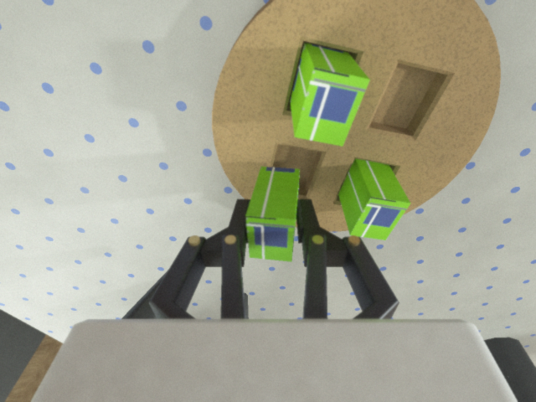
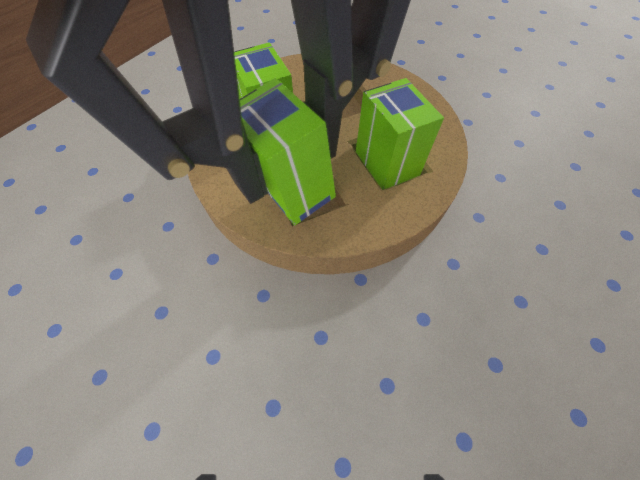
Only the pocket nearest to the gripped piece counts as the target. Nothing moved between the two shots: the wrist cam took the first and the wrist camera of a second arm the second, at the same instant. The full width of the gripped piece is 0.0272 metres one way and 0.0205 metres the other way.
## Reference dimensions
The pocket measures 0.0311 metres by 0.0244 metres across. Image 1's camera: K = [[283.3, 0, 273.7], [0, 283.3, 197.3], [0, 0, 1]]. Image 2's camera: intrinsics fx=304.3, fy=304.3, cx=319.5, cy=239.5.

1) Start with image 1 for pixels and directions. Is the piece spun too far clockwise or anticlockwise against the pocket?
anticlockwise
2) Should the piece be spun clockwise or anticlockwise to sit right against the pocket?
clockwise
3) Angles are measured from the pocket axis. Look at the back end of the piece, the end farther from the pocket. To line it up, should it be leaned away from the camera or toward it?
Away
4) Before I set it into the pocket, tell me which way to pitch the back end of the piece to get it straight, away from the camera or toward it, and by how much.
Away from the camera by 2°
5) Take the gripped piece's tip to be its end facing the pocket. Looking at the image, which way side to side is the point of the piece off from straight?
Right
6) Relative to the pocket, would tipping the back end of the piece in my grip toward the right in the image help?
Yes
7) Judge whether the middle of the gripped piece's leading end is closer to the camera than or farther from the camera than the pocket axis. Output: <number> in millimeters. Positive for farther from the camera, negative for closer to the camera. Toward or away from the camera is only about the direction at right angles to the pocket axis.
4.0
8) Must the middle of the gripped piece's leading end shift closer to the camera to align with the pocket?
Yes
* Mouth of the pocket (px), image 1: (293, 173)
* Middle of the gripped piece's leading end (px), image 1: (279, 188)
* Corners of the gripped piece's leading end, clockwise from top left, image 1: (260, 166), (299, 168), (297, 208), (262, 205)
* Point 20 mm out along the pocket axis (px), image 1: (295, 195)
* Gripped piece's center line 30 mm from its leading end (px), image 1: (272, 226)
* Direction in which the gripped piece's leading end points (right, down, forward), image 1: [0.13, -0.62, 0.78]
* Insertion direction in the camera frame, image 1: [0.00, -0.64, 0.77]
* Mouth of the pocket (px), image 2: (306, 186)
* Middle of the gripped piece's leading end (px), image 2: (296, 189)
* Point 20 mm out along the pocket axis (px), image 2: (303, 153)
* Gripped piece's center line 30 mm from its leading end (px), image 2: (278, 137)
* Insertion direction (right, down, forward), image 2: [0.01, 0.48, 0.88]
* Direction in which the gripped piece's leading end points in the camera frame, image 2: [0.12, 0.42, 0.90]
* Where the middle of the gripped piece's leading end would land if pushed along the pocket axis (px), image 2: (297, 200)
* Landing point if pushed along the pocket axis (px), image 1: (279, 180)
